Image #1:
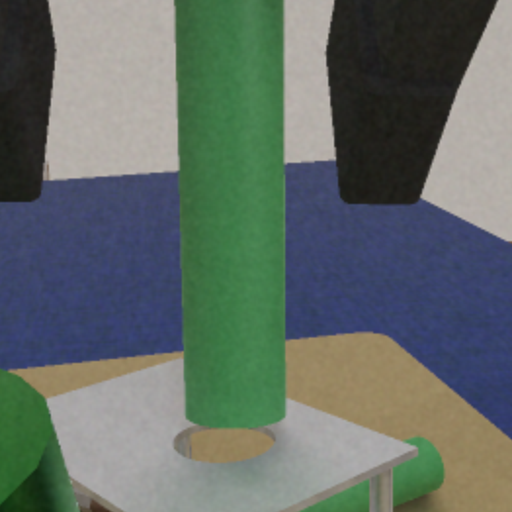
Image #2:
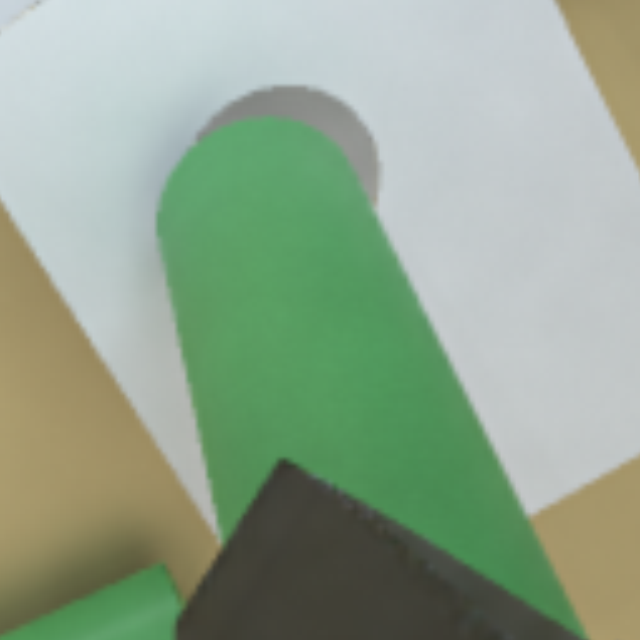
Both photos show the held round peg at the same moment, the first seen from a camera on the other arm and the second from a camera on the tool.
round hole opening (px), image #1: [223, 440]
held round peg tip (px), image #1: [235, 414]
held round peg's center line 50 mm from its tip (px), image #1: [231, 187]
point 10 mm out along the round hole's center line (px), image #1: [221, 398]
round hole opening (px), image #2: [278, 189]
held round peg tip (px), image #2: [257, 217]
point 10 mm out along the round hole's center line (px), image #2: [295, 208]
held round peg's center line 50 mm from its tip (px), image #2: [323, 407]
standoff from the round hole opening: 5.1 mm
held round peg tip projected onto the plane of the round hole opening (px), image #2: [249, 207]
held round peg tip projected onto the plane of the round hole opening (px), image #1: [236, 435]

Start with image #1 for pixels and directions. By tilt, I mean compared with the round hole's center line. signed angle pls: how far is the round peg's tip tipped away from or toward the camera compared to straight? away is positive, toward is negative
-7°

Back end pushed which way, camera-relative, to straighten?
Toward the camera.

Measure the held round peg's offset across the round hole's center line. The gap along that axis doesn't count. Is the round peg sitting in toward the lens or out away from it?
out

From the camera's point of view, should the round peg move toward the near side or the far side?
Toward the near side.

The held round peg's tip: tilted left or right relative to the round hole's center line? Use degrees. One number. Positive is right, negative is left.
-2

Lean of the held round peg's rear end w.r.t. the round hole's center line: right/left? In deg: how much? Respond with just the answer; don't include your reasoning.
right, 2°

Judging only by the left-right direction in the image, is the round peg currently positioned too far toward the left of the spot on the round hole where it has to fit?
No

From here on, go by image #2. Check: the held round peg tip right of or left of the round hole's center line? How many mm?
left, 3.0 mm

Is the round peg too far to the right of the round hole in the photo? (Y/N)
N
